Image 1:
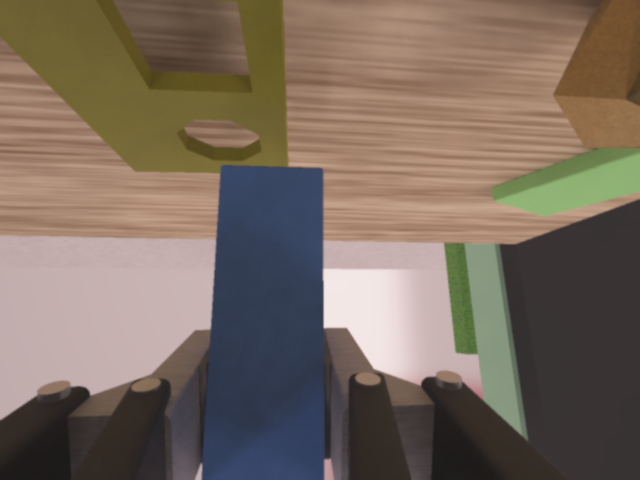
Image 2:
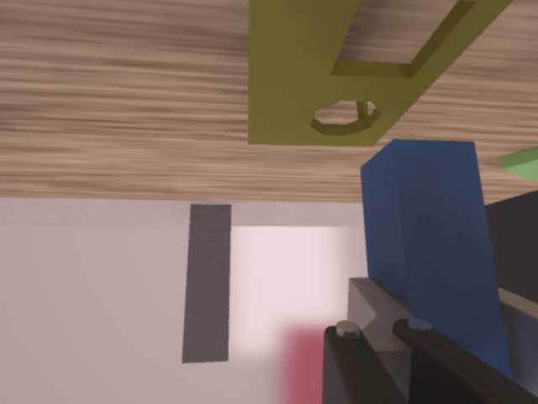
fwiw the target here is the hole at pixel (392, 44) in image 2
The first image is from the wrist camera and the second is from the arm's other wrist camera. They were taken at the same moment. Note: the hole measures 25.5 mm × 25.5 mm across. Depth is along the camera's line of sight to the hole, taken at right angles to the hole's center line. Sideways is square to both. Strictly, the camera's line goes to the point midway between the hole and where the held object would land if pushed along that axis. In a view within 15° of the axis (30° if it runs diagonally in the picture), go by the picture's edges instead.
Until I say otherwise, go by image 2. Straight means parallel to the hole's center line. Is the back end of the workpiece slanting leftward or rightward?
It slants leftward.

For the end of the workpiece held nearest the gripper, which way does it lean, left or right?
left

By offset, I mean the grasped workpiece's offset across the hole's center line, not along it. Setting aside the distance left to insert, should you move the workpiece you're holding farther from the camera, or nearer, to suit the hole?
Nearer

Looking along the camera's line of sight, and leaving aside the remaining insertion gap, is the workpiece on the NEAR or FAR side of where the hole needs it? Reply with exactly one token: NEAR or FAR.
FAR

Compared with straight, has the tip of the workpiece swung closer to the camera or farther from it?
closer

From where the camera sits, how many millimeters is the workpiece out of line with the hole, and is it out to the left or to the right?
1 mm, to the right
